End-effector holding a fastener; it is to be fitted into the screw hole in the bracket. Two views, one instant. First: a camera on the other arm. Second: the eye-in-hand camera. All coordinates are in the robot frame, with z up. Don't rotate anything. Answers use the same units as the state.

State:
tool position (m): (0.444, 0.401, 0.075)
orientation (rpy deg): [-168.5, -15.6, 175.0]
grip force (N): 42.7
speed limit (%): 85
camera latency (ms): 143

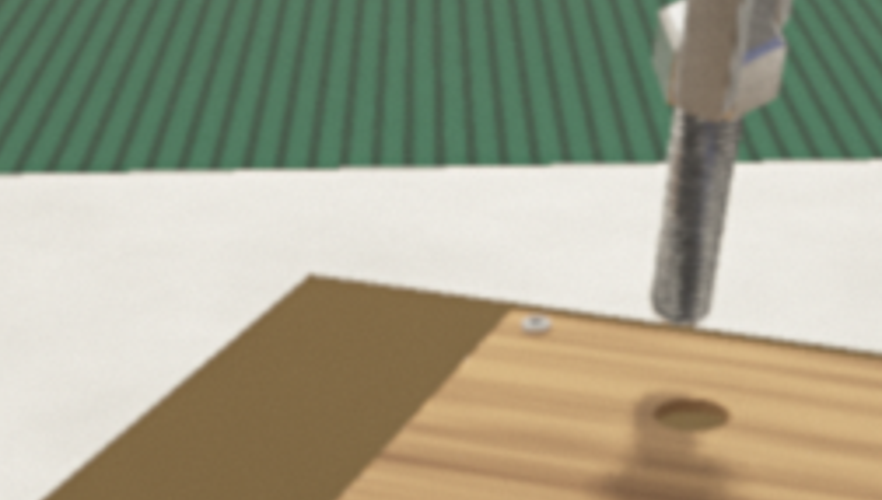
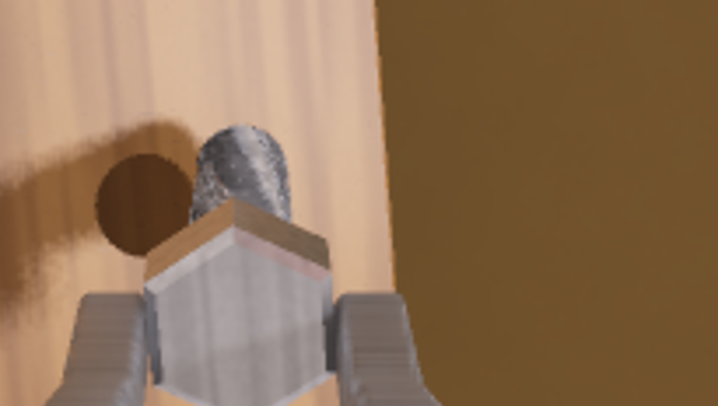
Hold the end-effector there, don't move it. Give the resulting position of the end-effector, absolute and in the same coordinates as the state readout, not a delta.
(0.444, 0.401, 0.075)
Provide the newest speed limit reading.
85%
